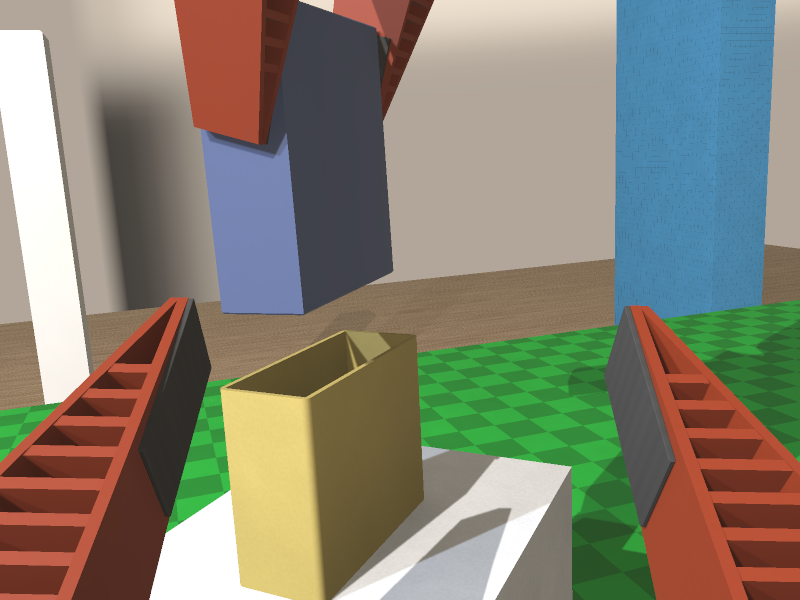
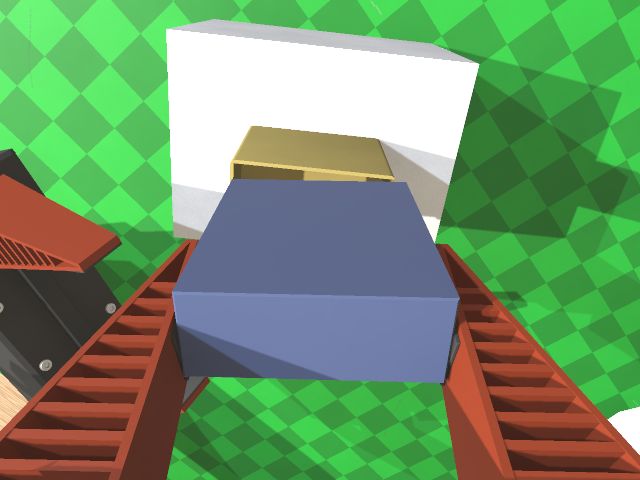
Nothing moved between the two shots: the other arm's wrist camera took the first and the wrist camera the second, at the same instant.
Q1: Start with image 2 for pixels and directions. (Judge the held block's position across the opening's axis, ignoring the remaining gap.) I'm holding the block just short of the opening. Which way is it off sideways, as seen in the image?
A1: Right.

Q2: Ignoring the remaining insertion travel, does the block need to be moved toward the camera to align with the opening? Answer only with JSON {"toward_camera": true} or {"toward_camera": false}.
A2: {"toward_camera": false}

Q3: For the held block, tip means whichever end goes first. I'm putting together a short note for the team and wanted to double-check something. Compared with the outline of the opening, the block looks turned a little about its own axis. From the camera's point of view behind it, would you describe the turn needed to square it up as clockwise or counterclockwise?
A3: Clockwise

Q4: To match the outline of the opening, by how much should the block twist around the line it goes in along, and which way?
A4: Clockwise, 5°.

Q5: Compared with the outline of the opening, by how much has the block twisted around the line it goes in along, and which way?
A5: Anticlockwise, 5°.
